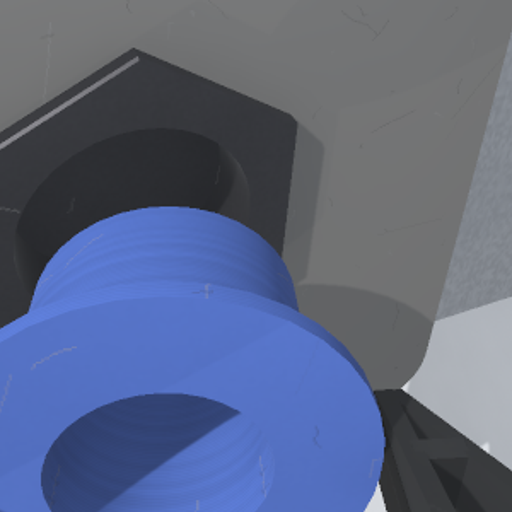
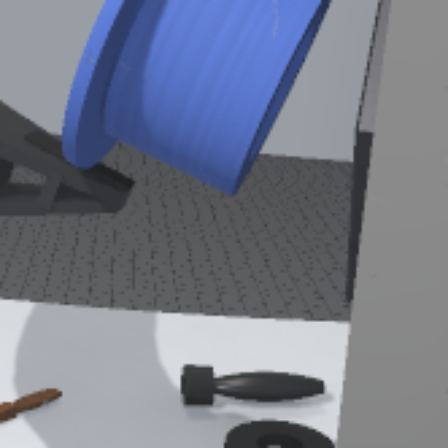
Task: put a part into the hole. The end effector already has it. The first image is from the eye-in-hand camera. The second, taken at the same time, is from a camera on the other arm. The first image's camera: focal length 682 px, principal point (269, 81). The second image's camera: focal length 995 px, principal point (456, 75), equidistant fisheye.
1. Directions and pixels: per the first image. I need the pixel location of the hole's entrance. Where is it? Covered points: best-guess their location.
(140, 231)
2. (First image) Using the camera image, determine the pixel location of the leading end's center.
(167, 316)
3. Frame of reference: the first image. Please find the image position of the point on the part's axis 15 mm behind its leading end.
(162, 415)
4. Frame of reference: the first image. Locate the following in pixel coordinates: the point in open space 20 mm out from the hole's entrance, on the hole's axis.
(183, 337)
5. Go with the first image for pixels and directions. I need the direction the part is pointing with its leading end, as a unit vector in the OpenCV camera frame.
[-0.11, -0.40, 0.91]
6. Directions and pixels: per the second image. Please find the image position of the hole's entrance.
(378, 102)
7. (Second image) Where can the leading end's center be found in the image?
(285, 86)
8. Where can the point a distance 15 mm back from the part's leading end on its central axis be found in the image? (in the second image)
(188, 39)
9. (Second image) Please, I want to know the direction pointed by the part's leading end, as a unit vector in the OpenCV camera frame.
[0.90, 0.44, 0.09]
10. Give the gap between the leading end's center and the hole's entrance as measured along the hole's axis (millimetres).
13.2
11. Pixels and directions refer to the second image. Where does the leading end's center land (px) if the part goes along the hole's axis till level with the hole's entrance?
(380, 100)
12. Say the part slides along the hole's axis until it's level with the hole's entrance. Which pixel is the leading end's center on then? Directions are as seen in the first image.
(140, 249)
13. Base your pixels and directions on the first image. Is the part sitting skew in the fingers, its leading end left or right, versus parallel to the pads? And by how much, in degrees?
0°
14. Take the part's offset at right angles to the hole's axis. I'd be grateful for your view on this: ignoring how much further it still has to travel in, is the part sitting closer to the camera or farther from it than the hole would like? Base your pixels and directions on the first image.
farther
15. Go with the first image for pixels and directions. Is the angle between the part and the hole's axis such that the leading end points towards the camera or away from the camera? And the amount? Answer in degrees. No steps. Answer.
9° away
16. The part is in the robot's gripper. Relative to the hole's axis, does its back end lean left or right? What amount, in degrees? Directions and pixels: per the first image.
16° left
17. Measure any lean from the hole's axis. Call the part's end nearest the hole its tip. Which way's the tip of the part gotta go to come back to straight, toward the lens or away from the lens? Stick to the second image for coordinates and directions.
Toward
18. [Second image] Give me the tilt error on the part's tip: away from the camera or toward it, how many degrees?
Away from the camera, 6°
